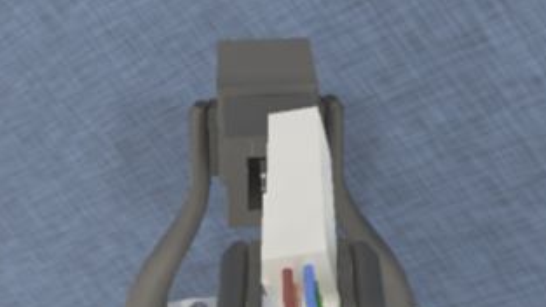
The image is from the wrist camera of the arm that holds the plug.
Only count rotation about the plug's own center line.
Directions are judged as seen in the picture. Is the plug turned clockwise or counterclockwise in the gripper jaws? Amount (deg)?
Counterclockwise, 11°
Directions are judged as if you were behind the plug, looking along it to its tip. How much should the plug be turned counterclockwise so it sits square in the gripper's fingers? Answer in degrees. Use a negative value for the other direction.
-11
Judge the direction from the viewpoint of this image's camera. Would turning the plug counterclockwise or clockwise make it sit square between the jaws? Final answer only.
Clockwise
